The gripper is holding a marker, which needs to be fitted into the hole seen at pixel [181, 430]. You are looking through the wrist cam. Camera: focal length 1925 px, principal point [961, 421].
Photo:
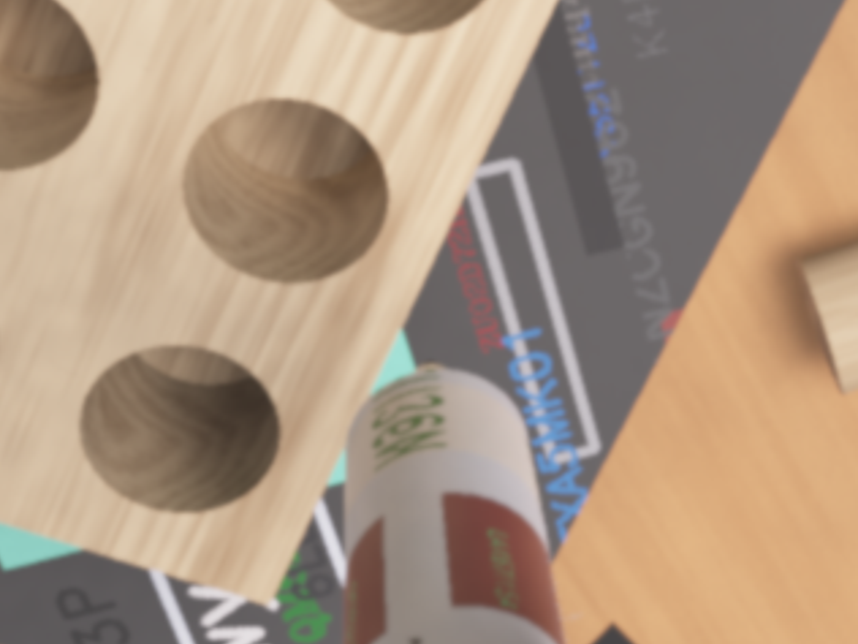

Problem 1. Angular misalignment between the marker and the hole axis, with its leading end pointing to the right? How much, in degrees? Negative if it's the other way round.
-1
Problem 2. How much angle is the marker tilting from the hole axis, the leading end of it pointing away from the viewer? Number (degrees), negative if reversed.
+2
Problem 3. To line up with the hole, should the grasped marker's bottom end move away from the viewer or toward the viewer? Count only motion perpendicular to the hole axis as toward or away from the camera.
away
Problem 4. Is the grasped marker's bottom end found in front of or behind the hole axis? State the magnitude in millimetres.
22.8 mm in front
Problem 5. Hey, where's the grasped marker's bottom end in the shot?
[430, 368]
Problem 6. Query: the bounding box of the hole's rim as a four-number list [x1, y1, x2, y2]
[79, 344, 280, 513]
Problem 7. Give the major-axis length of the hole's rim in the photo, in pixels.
202
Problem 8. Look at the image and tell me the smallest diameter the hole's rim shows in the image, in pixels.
168
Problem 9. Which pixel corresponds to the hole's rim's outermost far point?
[176, 513]
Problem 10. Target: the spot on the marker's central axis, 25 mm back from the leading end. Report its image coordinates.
[438, 459]
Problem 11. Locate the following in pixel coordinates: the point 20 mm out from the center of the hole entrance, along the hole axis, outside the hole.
[166, 504]
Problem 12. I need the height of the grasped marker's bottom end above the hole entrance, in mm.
24.7
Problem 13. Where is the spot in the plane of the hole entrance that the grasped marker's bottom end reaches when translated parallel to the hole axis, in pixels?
[426, 288]
